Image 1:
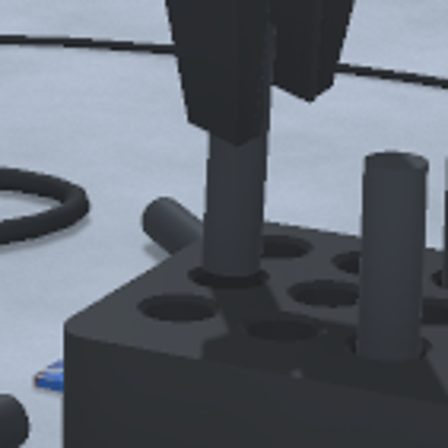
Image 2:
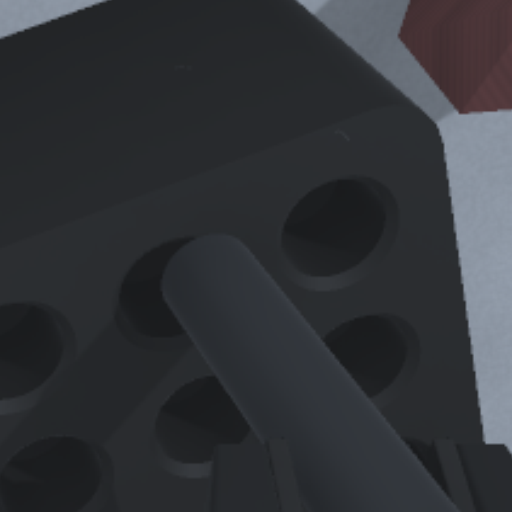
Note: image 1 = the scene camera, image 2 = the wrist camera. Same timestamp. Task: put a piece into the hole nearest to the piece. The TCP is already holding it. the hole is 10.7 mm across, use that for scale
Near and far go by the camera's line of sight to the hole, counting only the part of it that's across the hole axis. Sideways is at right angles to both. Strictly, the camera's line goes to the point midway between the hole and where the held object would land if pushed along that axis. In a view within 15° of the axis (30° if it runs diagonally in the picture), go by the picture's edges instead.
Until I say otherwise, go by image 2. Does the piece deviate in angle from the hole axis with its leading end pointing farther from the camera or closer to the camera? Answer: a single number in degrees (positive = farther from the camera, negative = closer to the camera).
-1.9
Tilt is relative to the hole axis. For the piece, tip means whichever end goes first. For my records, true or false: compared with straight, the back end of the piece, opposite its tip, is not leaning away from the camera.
False
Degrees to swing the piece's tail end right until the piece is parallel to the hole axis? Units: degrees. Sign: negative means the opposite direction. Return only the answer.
-0.9
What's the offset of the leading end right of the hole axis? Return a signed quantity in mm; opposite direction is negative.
3.4
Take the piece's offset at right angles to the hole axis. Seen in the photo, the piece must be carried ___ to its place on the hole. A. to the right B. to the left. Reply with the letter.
B
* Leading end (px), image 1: (230, 267)
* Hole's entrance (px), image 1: (228, 276)
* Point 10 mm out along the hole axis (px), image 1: (230, 212)
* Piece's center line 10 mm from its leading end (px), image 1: (234, 204)
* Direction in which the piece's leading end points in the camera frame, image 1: [-0.07, 0.97, 0.24]
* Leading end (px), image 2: (206, 275)
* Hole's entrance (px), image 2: (176, 295)
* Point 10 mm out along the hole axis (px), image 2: (217, 357)
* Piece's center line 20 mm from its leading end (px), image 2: (305, 408)
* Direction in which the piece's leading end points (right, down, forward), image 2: [-0.27, -0.42, 0.87]
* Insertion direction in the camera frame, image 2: [-0.24, -0.41, 0.88]
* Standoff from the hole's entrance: 0.3 mm
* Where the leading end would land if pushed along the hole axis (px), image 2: (205, 273)
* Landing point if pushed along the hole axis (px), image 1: (230, 269)
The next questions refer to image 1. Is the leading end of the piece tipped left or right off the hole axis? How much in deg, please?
2.0° left
